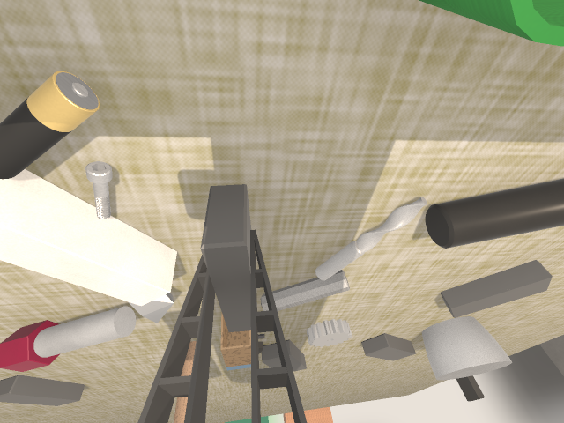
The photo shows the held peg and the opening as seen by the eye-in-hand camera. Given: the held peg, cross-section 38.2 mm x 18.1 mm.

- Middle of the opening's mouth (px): [235, 317]
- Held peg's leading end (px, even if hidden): [243, 302]
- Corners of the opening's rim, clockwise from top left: [223, 294], [247, 292], [249, 344], [222, 347]
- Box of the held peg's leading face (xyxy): [231, 278, 256, 331]
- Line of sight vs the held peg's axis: 26°
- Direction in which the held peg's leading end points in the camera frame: [0.00, 0.72, 0.70]
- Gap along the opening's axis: 26.4 mm
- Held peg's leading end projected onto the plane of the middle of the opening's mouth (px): [244, 317]
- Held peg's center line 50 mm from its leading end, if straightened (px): [241, 263]
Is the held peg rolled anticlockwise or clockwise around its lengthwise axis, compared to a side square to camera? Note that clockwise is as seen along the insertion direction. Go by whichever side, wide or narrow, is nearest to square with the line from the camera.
Clockwise
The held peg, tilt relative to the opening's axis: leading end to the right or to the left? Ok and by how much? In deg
Right, 3°
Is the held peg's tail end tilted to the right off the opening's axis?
No
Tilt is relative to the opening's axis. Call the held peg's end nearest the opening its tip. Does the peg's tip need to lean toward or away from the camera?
It needs to lean away from the camera.
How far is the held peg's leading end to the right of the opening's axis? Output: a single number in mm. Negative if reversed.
6.6
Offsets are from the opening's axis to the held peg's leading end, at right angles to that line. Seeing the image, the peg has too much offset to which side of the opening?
The right
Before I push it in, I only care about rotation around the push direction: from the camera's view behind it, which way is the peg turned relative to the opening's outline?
Clockwise
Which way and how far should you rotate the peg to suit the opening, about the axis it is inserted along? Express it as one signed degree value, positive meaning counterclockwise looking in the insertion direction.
+2°
